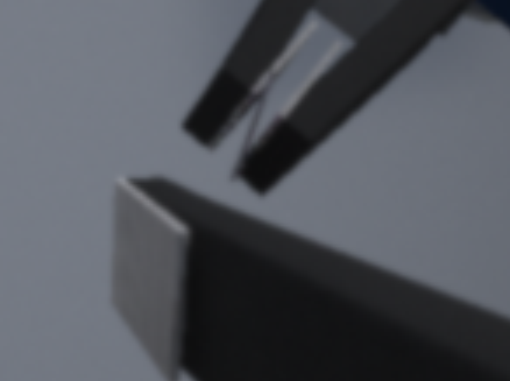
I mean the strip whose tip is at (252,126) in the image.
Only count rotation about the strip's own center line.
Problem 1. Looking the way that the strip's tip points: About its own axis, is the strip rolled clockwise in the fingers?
yes
